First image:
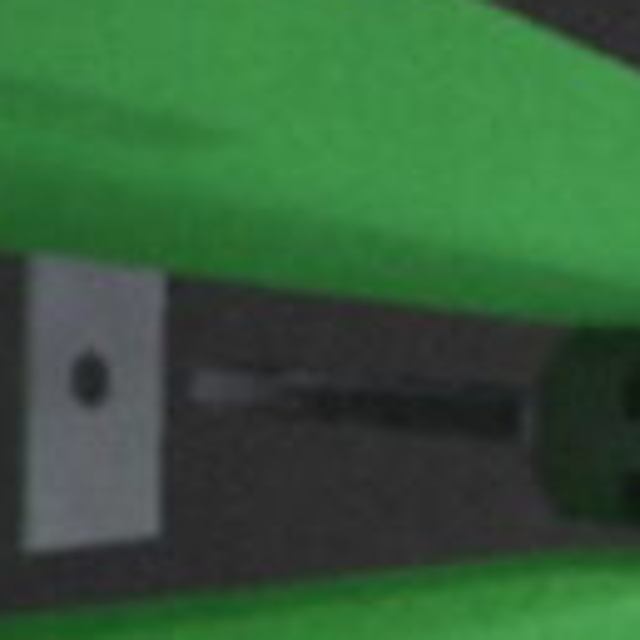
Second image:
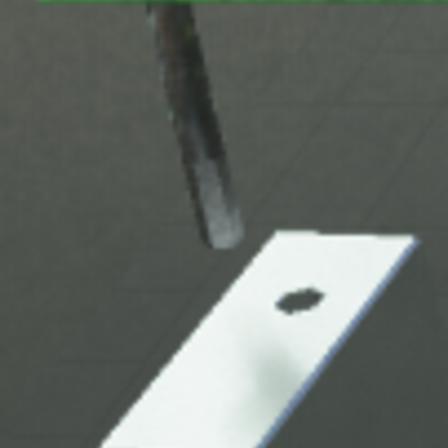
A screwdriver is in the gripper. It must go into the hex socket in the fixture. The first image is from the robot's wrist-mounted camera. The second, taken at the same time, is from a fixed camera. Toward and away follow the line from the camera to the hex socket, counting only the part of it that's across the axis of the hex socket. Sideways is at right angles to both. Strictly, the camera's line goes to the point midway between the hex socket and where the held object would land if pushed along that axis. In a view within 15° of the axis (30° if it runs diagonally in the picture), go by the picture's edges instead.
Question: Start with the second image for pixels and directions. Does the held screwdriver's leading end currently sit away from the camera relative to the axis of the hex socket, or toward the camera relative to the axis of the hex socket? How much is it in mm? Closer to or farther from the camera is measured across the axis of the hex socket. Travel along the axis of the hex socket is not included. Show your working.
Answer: The second image: tip at (223, 240), hex socket at (299, 300)
The first image: tip at (205, 383), hex socket at (93, 378)
Let g be the gap along the axis, d the offset away from the second image's camera, and s the offset to the right in the second image
s ≈ -5.4 mm
In the second image it looks 7.6 mm out along the axis: 0.88 g + 0.48 d = 7.6
In the first image it looks 0.0 mm across the axis (down is positive): 0.82 d + 0.58 s = 0.0
Solving: g = 6.6 mm, d = 3.8 mm
Answer: 3.8 mm away
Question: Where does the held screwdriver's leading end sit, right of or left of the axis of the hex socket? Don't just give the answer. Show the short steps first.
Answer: Tip at (223, 240), hex socket at (299, 300)
Gap along the axis ≈ 6.6 mm
Pushed straight in, it lands at (241, 296)
Its miss has a component of 54.5 px left
Scale that way ≈ 10.04 px/mm
Offset = 54.5 / 10.04 = 5.4 mm
Answer: left
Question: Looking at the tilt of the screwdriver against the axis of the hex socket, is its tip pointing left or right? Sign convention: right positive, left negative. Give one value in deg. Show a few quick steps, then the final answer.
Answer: Tip at (223, 240)
20 mm back along its center line: (181, 60)
If it were straight, that would be at (166, 63)
The difference has a component of 14.7 px right
At about 10.59 px/mm, that's 14.7 / 10.59 = 1.4 mm
Its back end leans asin(1.4 / 20) = 4° that way, so its tip points left
Answer: -4
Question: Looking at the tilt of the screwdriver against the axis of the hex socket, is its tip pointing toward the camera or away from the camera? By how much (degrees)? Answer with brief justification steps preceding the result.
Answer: Tip at (223, 240)
20 mm back along its center line: (181, 60)
If it were straight, that would be at (166, 63)
The difference has a component of 0.8 px away from the camera
At about 4.39 px/mm, that's 0.8 / 4.39 = 0.2 mm
Its back end leans asin(0.2 / 20) = 1° that way, so its tip points toward the camera
Answer: 1° toward
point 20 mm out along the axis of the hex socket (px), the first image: (282, 385)
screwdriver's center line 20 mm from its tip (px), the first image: (394, 403)
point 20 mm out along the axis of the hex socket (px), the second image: (246, 126)
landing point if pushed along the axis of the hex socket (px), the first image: (146, 380)
